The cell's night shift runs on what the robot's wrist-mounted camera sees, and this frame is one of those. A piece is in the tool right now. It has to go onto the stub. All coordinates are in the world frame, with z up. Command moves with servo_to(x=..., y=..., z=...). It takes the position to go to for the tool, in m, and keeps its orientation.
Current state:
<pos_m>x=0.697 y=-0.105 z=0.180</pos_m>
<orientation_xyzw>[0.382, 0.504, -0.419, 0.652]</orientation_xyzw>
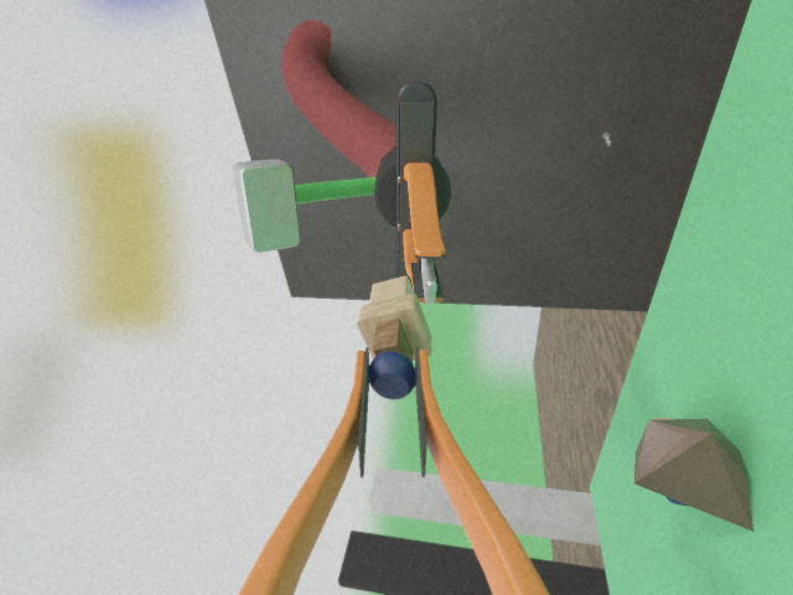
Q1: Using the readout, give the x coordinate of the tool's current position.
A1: 0.697
